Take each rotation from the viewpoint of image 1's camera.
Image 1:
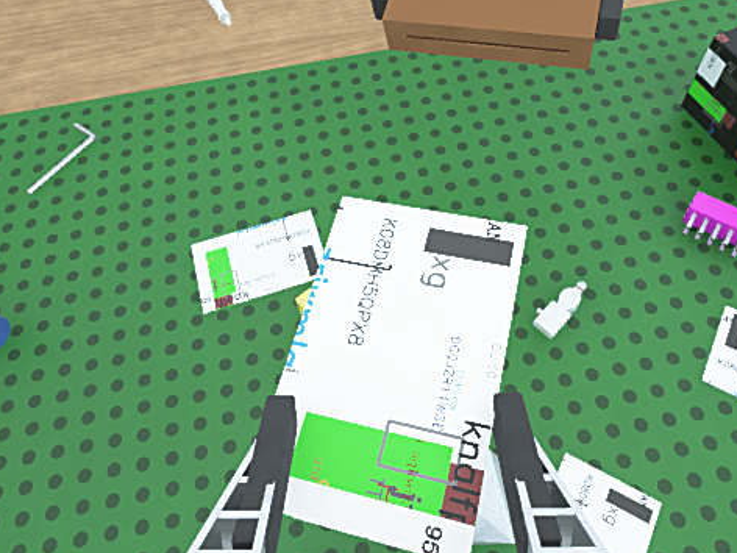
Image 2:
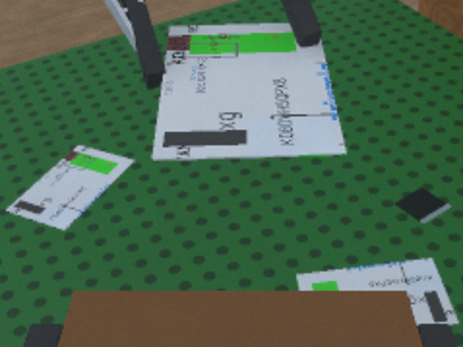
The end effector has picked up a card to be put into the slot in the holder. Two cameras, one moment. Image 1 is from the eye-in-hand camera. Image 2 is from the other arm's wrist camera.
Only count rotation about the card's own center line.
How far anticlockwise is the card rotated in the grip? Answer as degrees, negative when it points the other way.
+6
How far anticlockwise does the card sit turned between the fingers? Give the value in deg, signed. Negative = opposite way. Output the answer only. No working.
+6
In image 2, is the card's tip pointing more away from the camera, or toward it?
toward
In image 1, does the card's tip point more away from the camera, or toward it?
away
